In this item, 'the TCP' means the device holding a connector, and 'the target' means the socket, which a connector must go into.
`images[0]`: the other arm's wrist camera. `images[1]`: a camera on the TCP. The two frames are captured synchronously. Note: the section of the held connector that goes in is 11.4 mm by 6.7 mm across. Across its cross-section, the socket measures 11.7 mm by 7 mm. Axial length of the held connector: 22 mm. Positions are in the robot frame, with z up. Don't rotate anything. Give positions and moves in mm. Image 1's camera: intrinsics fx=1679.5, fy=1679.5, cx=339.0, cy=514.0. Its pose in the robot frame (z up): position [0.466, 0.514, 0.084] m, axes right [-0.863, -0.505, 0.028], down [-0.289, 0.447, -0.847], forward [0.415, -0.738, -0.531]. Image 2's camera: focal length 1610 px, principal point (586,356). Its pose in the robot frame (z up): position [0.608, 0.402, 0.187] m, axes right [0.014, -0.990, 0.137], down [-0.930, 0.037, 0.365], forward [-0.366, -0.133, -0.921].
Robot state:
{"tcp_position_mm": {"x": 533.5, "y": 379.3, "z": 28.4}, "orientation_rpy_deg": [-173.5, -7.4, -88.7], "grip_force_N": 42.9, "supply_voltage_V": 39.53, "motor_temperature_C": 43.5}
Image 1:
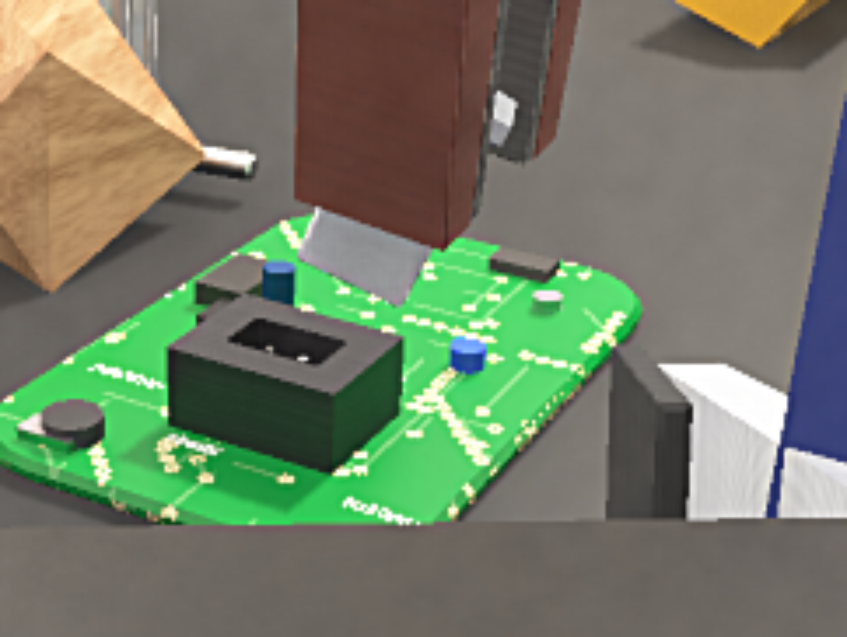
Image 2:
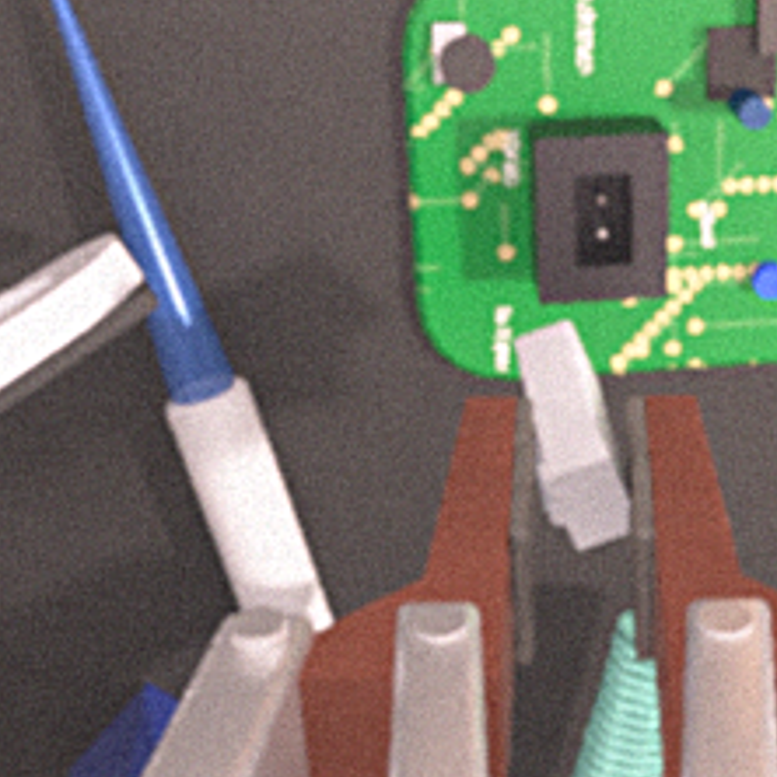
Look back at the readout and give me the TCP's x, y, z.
{"x": 533.5, "y": 379.3, "z": 28.4}
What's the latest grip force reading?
42.9 N
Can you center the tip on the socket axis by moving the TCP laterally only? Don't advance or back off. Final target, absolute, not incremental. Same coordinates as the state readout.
{"x": 545.7, "y": 371.8, "z": 28.4}
